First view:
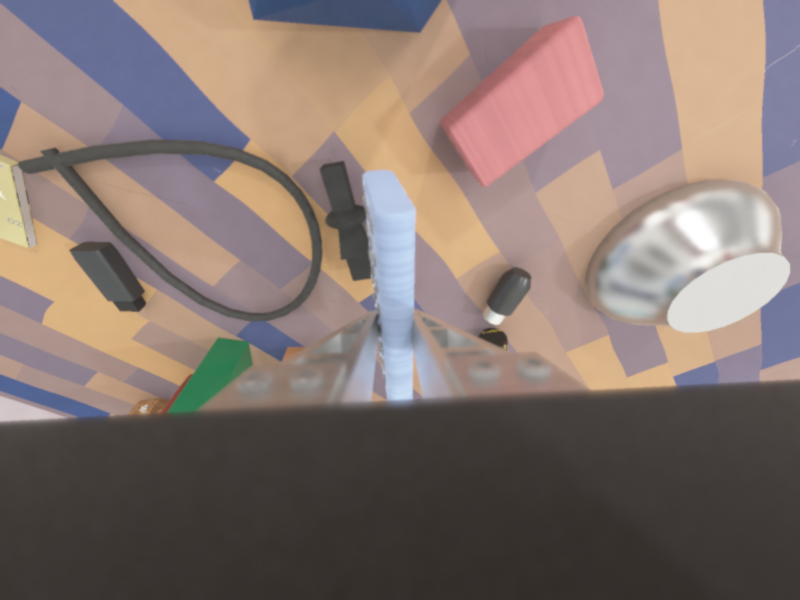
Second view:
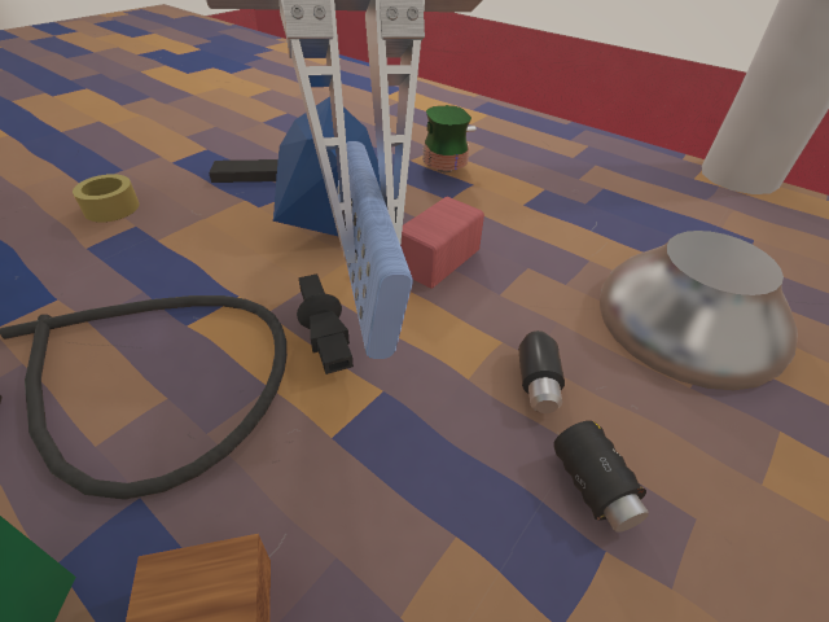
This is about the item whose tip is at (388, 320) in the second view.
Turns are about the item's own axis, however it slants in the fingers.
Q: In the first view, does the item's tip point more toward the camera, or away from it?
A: Away
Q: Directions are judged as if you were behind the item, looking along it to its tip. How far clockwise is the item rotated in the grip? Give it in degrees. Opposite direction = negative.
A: -8
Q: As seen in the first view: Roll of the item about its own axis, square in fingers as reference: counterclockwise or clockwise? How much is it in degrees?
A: 8° counterclockwise
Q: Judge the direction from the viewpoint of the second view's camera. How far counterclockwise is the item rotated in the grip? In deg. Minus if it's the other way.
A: -8
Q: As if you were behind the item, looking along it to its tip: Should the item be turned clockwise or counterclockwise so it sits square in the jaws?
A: Clockwise
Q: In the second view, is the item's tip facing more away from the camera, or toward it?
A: Toward
